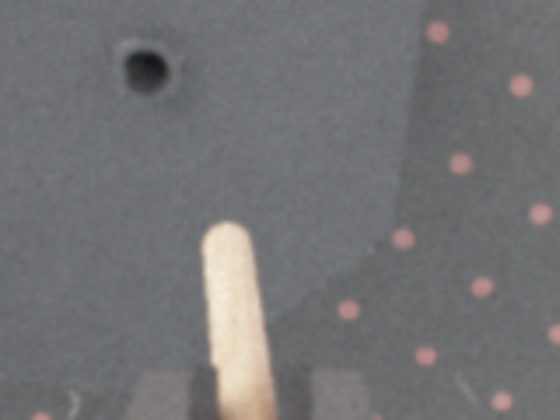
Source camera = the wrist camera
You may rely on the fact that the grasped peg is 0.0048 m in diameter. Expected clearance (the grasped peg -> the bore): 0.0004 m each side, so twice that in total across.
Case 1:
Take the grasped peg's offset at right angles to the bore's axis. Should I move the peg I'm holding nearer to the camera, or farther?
I should move it nearer.
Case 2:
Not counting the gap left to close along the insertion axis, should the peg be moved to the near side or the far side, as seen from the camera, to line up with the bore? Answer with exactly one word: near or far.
near
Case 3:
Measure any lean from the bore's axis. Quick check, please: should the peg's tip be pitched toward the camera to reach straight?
Yes
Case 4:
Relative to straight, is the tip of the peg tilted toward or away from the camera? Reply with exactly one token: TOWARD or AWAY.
AWAY
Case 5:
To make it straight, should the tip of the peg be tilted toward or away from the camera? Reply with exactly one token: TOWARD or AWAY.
TOWARD
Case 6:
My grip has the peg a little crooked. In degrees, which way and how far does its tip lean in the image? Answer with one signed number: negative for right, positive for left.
4°
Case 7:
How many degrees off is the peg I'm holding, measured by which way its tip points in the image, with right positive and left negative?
-4°
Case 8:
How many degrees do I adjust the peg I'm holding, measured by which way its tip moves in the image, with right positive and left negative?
4°
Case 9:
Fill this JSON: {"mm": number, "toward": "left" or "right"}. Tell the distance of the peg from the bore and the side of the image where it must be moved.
{"mm": 12.5, "toward": "left"}
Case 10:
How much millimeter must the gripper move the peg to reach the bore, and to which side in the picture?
12.5 mm to the left
